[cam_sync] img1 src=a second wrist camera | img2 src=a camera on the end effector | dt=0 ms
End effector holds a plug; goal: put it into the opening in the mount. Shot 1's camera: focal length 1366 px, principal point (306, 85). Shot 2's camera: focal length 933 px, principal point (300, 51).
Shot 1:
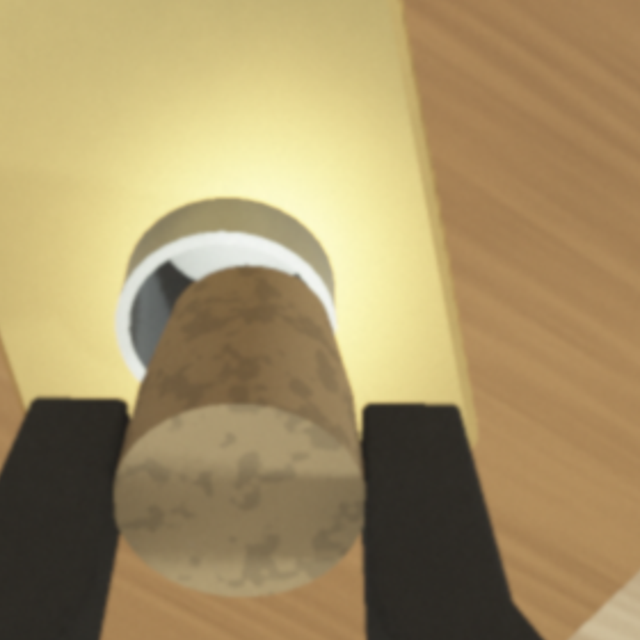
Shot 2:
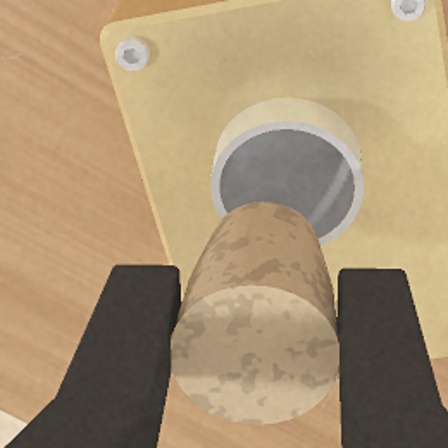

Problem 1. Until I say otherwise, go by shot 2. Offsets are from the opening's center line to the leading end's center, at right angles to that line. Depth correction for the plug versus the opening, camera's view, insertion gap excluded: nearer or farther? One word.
nearer
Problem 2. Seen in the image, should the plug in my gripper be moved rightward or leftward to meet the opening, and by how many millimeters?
Rightward, 3.1 mm
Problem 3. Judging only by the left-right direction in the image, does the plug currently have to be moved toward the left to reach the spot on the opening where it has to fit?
No
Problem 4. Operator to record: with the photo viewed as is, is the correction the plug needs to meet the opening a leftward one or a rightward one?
Rightward
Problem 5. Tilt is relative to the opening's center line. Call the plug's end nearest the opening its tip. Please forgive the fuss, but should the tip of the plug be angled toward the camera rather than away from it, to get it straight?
Yes
